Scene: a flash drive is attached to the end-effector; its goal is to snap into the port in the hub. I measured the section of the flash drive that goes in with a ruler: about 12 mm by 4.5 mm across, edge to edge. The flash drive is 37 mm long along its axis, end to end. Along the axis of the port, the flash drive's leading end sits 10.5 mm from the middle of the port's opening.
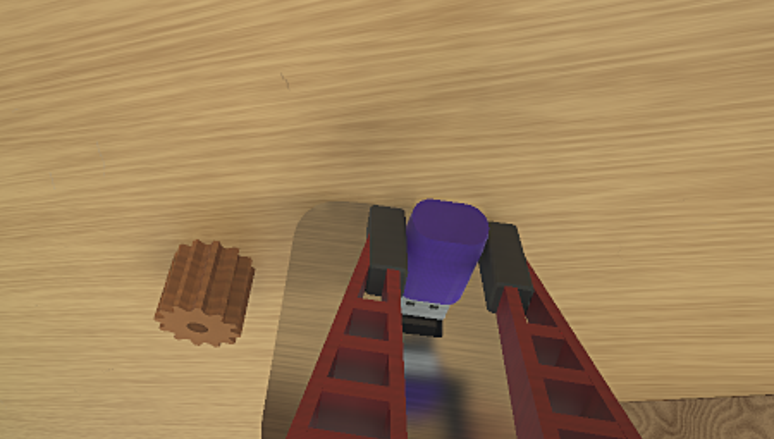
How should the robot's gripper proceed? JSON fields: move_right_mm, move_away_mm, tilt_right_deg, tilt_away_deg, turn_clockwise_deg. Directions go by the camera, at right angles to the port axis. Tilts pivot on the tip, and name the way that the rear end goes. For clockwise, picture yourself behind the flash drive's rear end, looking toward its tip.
{"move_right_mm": 0.4, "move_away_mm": 0.8, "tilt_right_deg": -5, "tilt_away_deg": -1, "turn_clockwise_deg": 1}
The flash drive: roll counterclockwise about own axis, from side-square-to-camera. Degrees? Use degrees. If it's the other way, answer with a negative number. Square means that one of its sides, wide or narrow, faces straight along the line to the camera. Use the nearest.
20
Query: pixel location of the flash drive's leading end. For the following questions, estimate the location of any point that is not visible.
(417, 306)
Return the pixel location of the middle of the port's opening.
(416, 323)
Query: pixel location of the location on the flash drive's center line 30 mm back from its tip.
(443, 239)
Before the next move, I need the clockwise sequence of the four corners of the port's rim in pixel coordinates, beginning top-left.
(390, 310), (442, 316), (443, 338), (389, 331)
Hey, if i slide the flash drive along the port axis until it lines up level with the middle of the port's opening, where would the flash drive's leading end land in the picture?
(414, 326)
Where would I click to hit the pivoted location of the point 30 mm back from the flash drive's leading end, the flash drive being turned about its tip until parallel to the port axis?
(429, 237)
